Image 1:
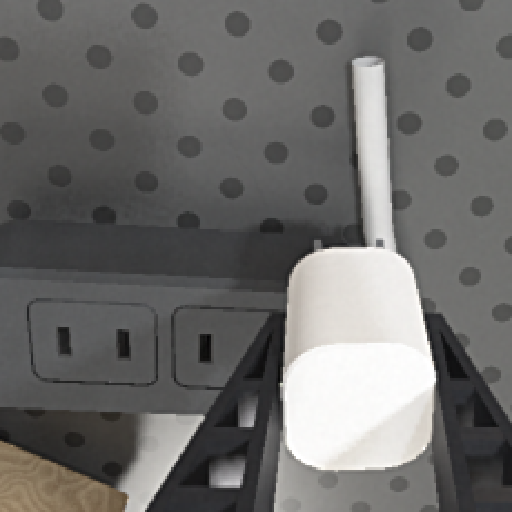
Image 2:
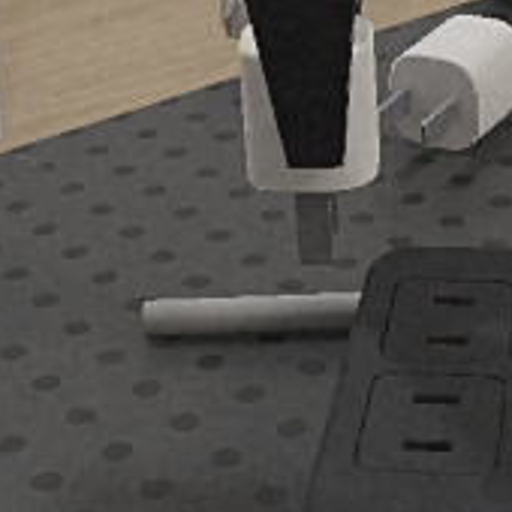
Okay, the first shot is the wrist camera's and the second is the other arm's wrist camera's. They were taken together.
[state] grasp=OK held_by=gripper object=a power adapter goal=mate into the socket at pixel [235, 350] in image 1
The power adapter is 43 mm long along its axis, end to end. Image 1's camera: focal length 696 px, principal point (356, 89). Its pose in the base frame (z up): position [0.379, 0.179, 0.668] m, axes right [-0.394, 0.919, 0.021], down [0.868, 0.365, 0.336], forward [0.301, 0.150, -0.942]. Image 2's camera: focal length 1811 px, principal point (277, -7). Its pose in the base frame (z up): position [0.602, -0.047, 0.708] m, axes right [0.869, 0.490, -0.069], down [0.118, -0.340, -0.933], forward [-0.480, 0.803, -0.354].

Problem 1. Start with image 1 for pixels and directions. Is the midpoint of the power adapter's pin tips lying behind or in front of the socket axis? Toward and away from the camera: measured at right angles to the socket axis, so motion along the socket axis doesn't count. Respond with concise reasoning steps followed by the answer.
Image 1: tip at (348, 252), socket at (235, 350)
Image 2: tip at (320, 248), socket at (450, 319)
Let g be the gap along the axis, d the offset away from image 1's camera, and s the offset to the right in image 1
s ≈ 21.6 mm
In image 1 it looks -22.1 mm out along the axis: 0.65 g + 0.75 d - 0.08 s = -22.1
In image 2 it looks 13.6 mm out along the axis: 0.86 g - 0.08 d + 0.51 s = 13.6
Solving: g = 0.4 mm, d = -27.5 mm
So: in front

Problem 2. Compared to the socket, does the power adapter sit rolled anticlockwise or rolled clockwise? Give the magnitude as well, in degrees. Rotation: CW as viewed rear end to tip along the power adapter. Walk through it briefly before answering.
Across its tip, its midline runs from (314, 253) to (382, 251)
Matched to the socket, that would run from (314, 250) to (382, 253)
So it's rolled about 4° anticlockwise
So: anticlockwise, 4 deg

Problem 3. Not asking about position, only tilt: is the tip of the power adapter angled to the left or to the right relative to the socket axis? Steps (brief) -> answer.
Tip at (348, 252)
30 mm back along its center line: (355, 352)
If it were straight, that would be at (350, 353)
The difference has a component of 5.0 px to the right
At about 6.01 px/mm, that's 5.0 / 6.01 = 0.8 mm
Its rear end leans asin(0.8 / 30) = 2° that way, so its tip points to the left
So: left
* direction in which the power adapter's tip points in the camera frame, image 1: [-0.05, -0.33, 0.94]
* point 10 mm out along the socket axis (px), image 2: (448, 268)
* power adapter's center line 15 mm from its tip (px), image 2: (315, 175)
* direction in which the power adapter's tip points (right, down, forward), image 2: [0.07, 0.94, 0.33]
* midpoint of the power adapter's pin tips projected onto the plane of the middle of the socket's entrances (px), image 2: (320, 250)
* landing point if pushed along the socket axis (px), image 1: (348, 251)

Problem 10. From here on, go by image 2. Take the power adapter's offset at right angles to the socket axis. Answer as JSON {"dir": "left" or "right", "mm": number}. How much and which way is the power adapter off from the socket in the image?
{"dir": "left", "mm": 22.5}

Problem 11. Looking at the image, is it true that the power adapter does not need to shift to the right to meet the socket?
No
